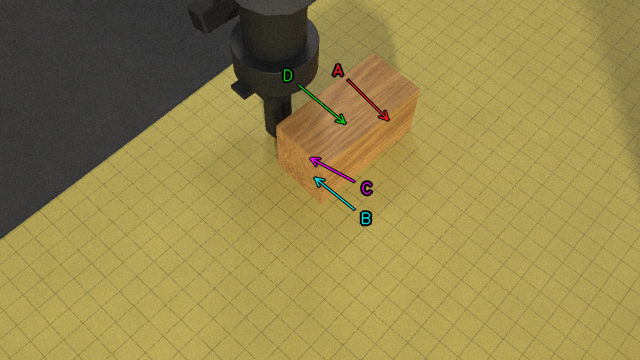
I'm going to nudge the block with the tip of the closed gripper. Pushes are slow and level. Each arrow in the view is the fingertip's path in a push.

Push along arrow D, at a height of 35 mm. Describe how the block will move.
It slides along with almost no turn.

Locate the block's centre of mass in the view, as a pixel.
[347, 127]
